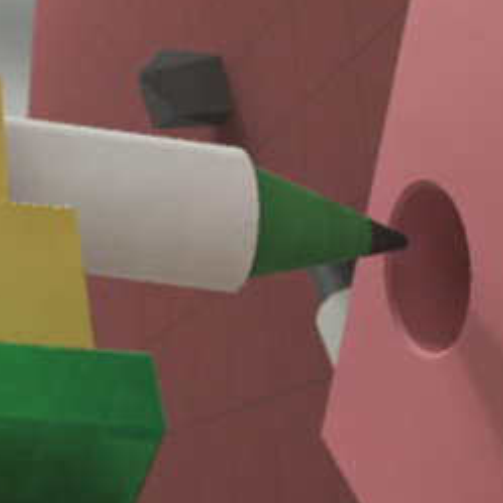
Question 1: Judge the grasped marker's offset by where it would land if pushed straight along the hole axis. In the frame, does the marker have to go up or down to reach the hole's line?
It has to go down in the frame.
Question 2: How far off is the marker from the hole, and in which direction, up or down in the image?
2.8 mm up
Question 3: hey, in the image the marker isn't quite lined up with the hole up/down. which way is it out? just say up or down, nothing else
up
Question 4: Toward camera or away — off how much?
2.9 mm away from the camera.
